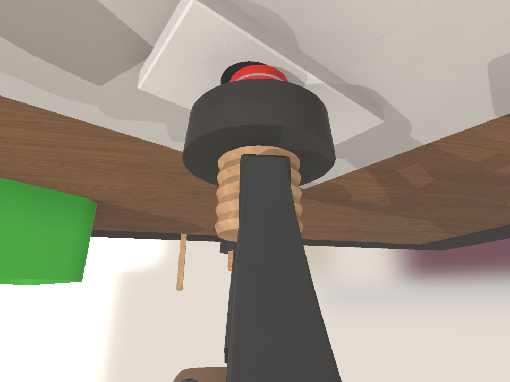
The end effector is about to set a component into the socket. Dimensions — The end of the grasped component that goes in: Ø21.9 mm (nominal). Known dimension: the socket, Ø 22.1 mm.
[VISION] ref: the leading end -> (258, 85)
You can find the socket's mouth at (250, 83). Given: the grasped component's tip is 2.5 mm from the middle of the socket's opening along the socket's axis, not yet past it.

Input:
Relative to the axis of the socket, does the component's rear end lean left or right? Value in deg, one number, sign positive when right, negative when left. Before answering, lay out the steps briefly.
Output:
Leading end at (258, 85)
20 mm back along its center line: (258, 134)
If it were straight, that would be at (258, 134)
The difference has a component of 0.0 px right
At about 2.94 px/mm, that's 0.0 / 2.94 = 0.0 mm
Its rear end leans asin(0.0 / 20) = 0° that way
Answer: 0
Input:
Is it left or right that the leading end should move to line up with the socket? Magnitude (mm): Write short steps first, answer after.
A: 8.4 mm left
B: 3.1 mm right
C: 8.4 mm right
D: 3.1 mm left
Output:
Leading end at (258, 85), socket at (250, 83)
Gap along the axis ≈ 2.5 mm
Pushed straight in, it lands at (258, 80)
Its miss has a component of 8.4 px right
Scale that way ≈ 2.71 px/mm
Offset = 8.4 / 2.71 = 3.1 mm
Answer: D
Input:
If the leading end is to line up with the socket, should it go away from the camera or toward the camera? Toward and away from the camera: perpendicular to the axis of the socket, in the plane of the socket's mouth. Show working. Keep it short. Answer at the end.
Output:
Leading end at (258, 85), socket at (250, 83)
Gap along the axis ≈ 2.5 mm
Pushed straight in, it lands at (258, 80)
Its miss has a component of 3.2 px toward the camera
Scale that way ≈ 1.86 px/mm
Offset = 3.2 / 1.86 = 1.7 mm
Answer: Away
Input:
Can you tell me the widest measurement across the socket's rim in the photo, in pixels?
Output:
59 px
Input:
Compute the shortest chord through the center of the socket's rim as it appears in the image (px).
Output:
41 px
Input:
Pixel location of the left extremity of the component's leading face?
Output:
(230, 85)
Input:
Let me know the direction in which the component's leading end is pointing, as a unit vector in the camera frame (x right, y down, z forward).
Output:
[0.00, -0.94, 0.34]
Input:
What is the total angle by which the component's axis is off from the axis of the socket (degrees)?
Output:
0 degrees
